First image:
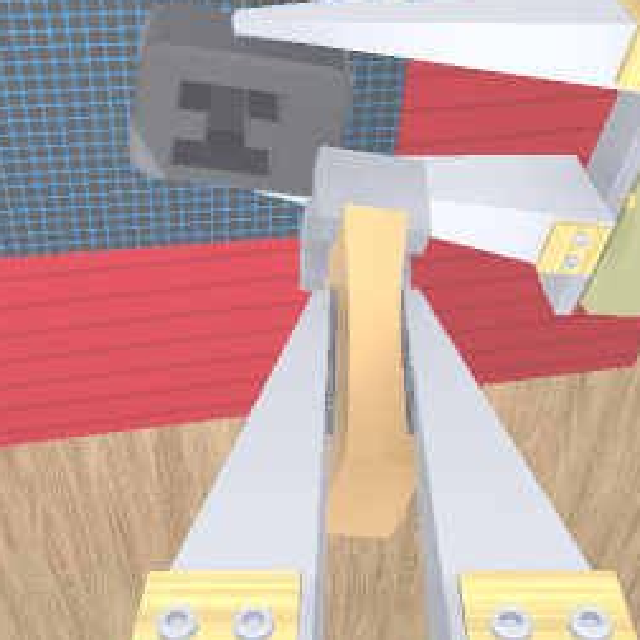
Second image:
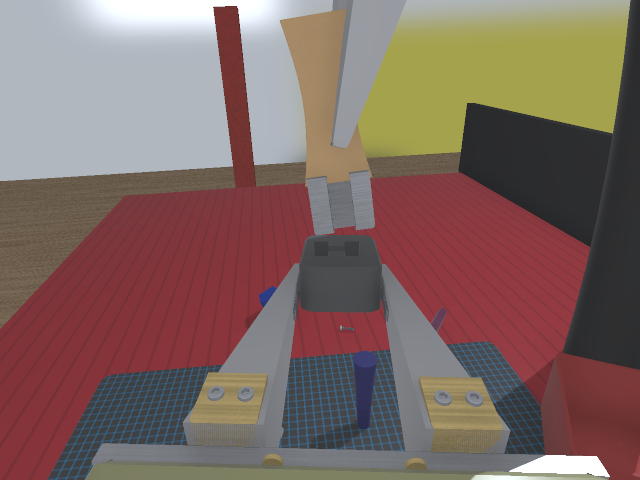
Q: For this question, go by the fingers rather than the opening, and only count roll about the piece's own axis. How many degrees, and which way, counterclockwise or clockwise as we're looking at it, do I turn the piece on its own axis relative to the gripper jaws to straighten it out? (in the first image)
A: 12 degrees counterclockwise
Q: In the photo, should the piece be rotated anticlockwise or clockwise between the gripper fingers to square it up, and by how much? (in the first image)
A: It should be rotated 12° anticlockwise between the fingers.
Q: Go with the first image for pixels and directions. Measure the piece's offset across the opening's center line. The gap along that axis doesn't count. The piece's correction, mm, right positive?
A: -31 mm
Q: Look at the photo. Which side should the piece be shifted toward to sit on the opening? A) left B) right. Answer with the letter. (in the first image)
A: A
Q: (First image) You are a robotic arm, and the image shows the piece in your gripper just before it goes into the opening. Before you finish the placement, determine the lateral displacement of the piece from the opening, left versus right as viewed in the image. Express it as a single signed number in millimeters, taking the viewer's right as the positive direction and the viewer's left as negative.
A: +31 mm
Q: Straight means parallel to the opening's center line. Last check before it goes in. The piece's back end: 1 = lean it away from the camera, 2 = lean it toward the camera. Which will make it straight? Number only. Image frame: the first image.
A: 2
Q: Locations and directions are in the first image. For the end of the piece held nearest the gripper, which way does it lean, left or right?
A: left
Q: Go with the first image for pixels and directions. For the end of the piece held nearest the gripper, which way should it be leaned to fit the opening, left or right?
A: right
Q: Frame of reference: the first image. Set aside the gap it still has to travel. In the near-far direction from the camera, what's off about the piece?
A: It's too far from the camera.
